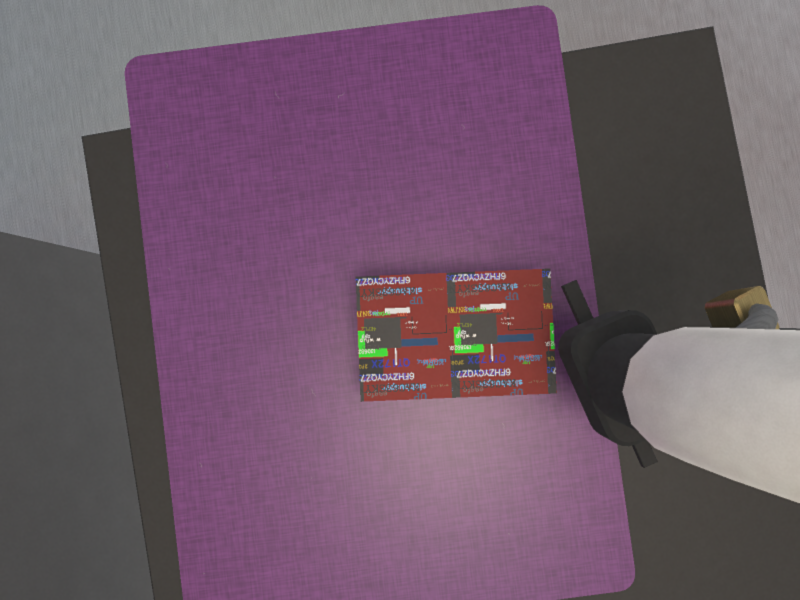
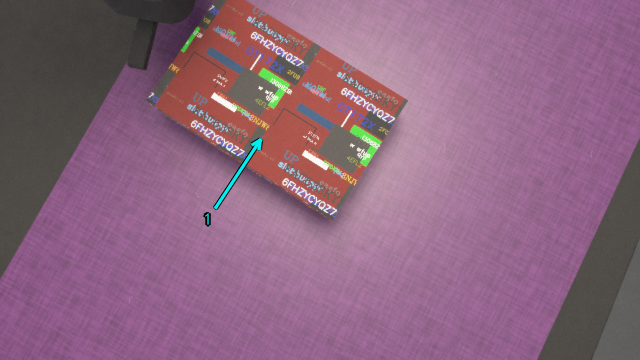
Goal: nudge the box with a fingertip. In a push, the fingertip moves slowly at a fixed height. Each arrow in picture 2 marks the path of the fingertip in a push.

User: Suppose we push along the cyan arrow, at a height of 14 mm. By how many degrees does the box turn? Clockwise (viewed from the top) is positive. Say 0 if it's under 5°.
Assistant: 0

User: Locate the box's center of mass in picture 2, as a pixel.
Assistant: [279, 107]
